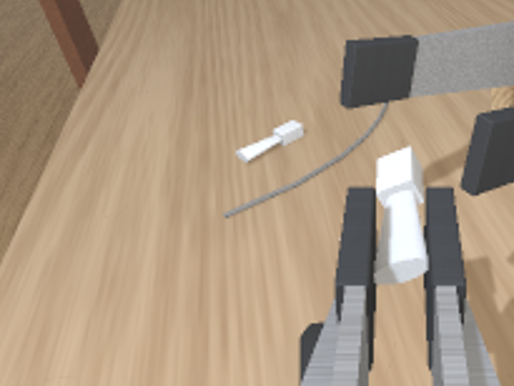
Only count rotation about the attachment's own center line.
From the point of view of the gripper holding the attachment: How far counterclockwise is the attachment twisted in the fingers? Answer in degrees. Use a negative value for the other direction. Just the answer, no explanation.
25
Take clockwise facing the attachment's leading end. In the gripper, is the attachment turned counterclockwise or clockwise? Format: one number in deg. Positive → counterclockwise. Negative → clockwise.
-25
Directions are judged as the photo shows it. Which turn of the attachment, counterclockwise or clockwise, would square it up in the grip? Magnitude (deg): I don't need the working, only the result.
clockwise, 25°
